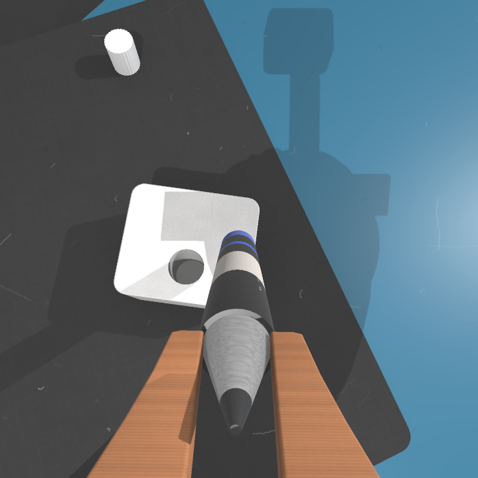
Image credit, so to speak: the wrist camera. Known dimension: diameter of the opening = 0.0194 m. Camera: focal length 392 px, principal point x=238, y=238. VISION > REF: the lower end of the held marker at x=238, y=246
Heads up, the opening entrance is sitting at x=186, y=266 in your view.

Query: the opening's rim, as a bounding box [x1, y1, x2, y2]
[168, 249, 204, 284]

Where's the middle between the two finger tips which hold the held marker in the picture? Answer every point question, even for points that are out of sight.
x=236, y=339

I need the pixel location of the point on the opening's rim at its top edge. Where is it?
x=186, y=249

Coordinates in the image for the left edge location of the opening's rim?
x=168, y=266

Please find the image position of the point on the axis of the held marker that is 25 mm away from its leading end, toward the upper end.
x=238, y=257

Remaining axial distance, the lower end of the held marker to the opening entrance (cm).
Unclear when looking along the axis: probably 1.90 to 4.10 cm. A look from the side would settle it.

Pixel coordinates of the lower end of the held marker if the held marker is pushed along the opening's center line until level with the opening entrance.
x=236, y=255

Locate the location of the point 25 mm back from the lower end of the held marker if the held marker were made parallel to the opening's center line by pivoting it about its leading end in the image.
x=240, y=235

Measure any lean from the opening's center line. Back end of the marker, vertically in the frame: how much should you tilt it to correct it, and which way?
22°, up

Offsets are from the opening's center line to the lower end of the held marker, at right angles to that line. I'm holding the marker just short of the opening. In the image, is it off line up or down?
up

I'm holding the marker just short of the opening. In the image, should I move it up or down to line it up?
down

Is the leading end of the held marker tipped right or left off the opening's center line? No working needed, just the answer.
Right
